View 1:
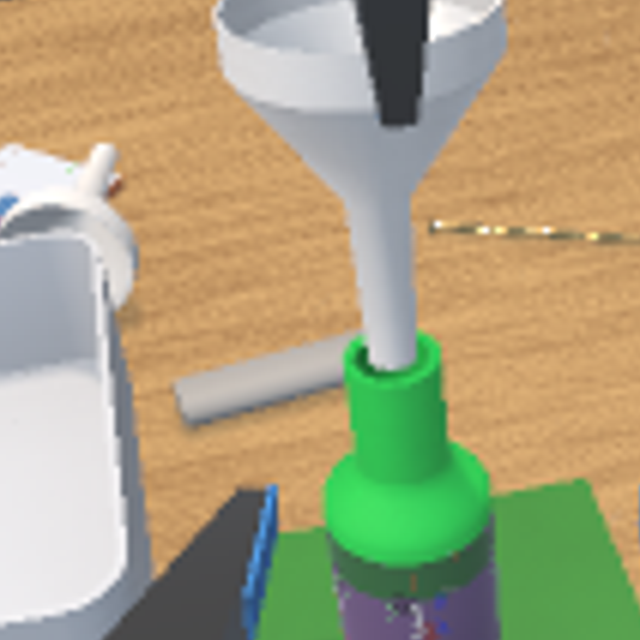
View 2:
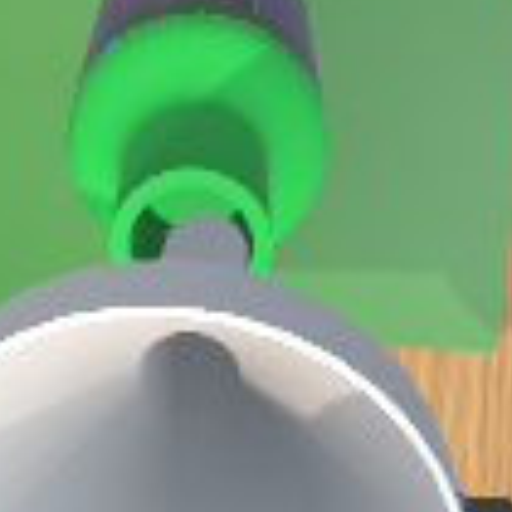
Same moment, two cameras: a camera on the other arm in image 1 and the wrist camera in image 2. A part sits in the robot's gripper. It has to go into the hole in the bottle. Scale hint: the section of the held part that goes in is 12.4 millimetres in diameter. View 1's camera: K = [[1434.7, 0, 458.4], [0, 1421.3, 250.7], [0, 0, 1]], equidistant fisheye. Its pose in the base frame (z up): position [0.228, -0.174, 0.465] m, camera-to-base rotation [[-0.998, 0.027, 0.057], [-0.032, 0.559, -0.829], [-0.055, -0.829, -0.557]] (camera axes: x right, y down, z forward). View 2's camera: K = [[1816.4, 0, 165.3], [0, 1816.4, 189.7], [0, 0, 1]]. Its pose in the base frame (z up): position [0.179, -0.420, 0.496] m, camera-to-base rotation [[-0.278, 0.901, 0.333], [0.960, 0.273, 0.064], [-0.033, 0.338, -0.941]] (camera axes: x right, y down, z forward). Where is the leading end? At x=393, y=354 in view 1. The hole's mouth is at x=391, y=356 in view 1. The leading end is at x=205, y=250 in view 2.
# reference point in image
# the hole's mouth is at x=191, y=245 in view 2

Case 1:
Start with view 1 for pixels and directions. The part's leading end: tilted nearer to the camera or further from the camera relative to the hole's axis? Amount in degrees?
Nearer, 2.0 degrees
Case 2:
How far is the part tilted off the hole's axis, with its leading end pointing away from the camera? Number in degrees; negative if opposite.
-2.0
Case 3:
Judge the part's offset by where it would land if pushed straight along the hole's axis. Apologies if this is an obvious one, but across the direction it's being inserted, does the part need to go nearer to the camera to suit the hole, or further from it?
further
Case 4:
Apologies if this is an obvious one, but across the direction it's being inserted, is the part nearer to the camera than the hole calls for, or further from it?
nearer
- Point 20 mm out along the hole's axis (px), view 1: x=383, y=275
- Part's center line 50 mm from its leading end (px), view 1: x=371, y=134
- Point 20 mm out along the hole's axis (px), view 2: x=187, y=310
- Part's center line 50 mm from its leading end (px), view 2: x=181, y=438
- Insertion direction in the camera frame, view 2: [0.03, -0.34, 0.94]
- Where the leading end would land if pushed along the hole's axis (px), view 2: x=205, y=245
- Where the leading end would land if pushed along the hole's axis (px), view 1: x=393, y=361
